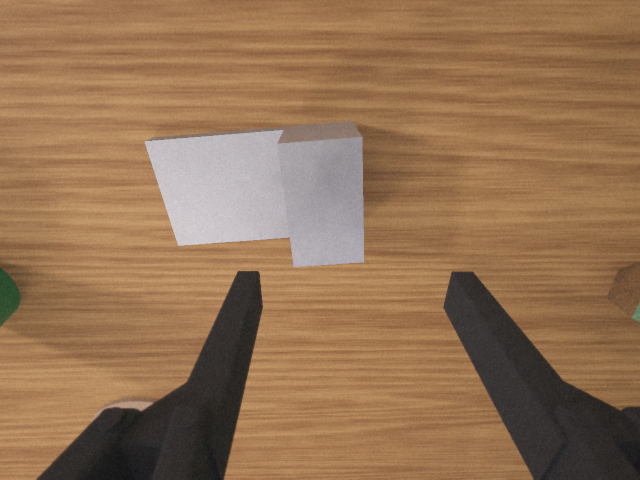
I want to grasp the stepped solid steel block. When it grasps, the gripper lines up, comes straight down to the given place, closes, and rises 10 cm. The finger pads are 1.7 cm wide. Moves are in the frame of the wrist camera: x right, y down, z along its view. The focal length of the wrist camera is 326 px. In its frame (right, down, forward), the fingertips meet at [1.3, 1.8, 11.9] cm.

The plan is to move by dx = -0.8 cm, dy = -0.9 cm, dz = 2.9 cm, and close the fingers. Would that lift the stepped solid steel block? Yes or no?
No
